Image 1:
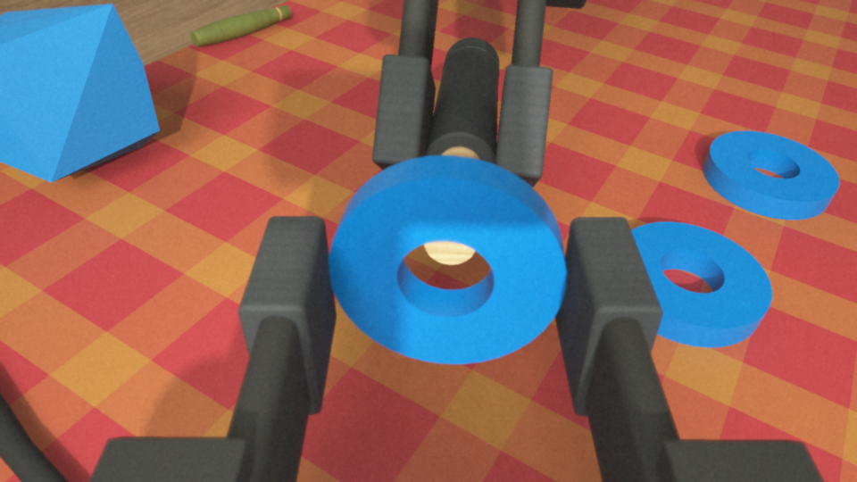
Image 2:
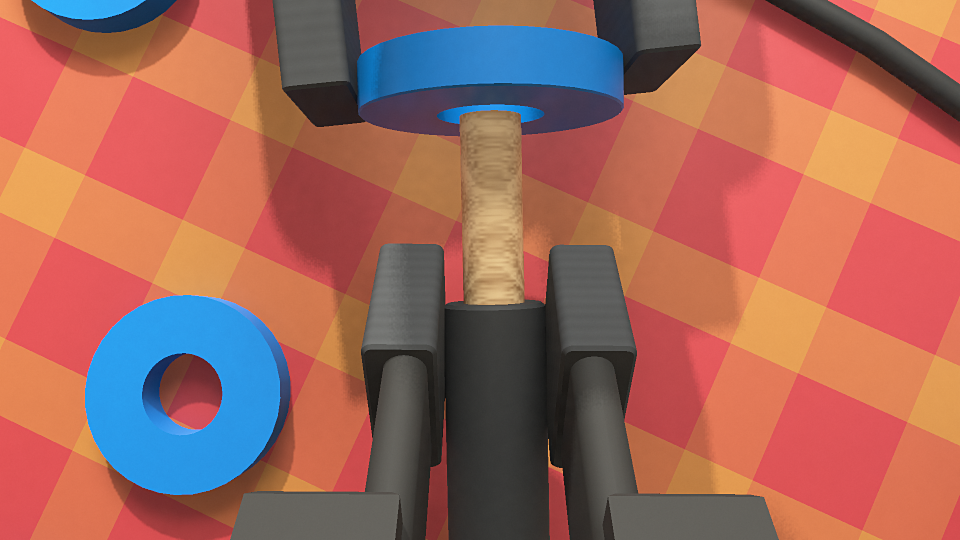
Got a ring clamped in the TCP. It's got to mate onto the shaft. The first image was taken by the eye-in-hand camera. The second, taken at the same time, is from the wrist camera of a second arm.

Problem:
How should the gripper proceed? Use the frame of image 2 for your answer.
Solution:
It's lined up and straight, so slide it straight on.
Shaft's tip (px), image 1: [450, 243]
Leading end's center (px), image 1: [448, 254]
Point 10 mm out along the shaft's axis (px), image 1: [446, 276]
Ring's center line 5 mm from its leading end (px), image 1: [446, 270]
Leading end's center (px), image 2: [490, 115]
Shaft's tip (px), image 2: [490, 116]
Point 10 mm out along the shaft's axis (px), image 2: [488, 53]
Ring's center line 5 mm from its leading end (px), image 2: [490, 85]
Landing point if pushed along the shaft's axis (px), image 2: [490, 118]
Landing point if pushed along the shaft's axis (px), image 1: [448, 252]
